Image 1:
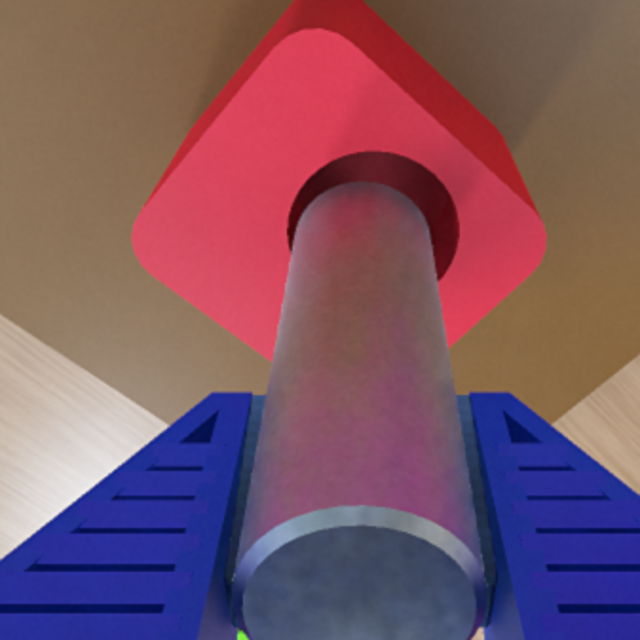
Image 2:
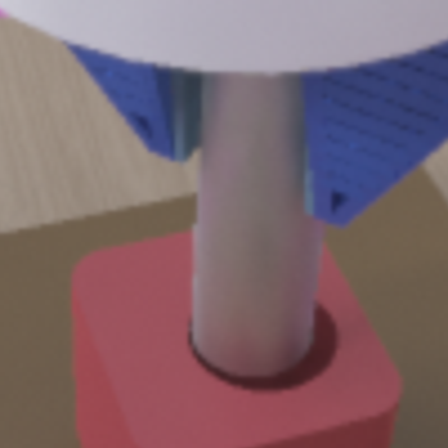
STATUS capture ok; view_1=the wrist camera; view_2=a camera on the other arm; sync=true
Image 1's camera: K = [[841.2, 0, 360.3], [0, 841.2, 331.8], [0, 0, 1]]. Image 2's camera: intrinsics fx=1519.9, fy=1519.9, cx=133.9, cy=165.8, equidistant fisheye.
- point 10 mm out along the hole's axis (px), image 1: (373, 266)
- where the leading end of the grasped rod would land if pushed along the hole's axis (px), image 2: (251, 336)
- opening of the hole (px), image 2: (263, 334)
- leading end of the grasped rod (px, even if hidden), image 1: (362, 243)
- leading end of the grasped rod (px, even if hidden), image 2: (251, 335)
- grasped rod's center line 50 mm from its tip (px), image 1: (360, 477)
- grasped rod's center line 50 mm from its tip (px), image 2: (271, 85)
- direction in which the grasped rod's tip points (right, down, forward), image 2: [0.00, 0.76, 0.65]
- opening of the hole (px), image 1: (373, 234)
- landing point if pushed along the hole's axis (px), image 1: (362, 243)
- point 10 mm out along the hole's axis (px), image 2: (267, 290)
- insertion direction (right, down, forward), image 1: [0.01, -0.51, 0.86]
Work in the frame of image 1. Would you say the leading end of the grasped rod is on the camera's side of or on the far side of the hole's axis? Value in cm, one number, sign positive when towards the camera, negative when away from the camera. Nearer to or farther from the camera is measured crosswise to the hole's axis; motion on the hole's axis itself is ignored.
-0.1
